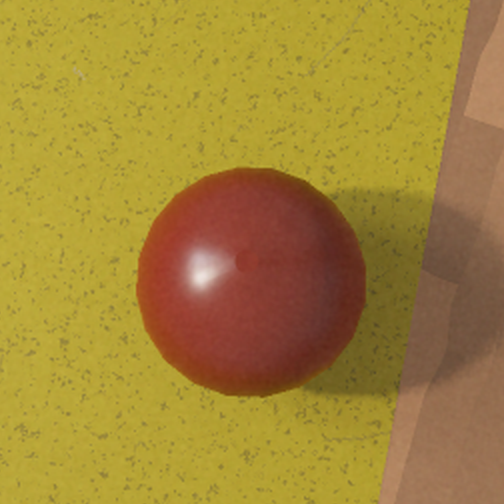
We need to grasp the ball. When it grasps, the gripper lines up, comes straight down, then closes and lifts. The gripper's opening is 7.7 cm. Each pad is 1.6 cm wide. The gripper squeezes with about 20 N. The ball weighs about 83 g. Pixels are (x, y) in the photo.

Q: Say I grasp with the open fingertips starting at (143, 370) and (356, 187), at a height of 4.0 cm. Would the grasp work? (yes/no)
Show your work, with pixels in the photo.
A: Way in: clear.
The fingers overlap it by 2.4 cm from their tips.
Width at the pads: 6.1 cm
Once gripped, the pads press on it about 10° from head-on.
Weight: about 83 g
Center of mass: (251, 281), 0.0 cm horizontally from the middle of where it's gripped
The pads can hold that.
Answer: yes
